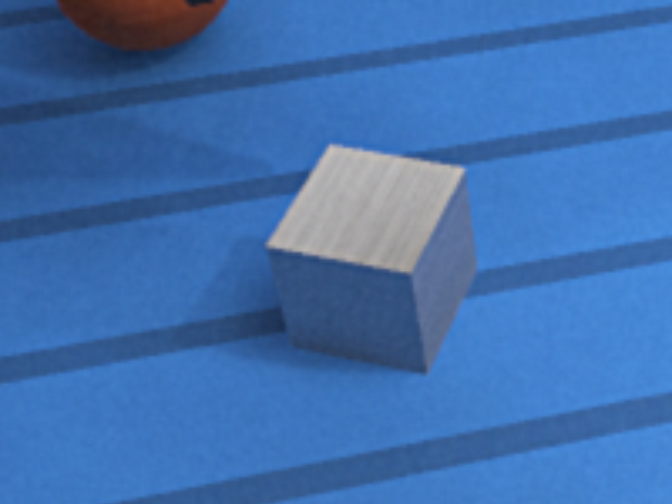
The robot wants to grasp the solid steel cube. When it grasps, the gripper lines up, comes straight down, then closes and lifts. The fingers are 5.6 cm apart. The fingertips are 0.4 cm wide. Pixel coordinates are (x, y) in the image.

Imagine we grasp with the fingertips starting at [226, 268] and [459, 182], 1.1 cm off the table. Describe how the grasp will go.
It slips out as the fingers close.
